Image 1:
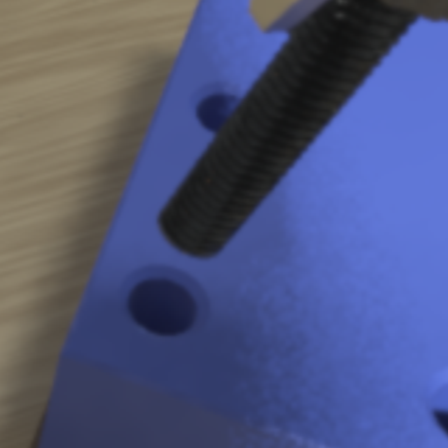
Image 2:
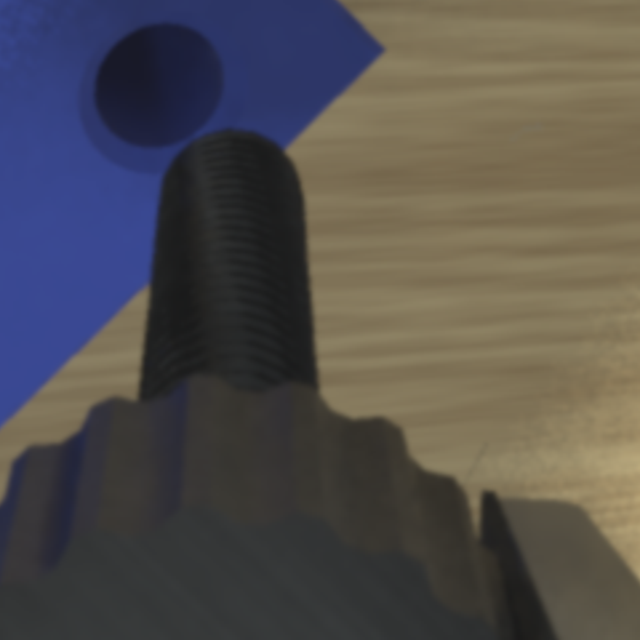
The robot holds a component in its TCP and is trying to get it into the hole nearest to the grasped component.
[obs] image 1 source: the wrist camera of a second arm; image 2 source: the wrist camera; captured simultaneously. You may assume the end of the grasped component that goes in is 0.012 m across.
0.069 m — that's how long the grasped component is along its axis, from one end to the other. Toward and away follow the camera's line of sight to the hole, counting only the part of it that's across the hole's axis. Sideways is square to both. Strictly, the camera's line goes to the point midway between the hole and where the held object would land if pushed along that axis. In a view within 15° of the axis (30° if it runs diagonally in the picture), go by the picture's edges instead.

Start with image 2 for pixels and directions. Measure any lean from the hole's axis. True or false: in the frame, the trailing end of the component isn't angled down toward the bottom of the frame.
True

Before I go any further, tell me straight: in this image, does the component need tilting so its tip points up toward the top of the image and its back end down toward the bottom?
Yes

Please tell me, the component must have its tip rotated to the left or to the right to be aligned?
To the left.
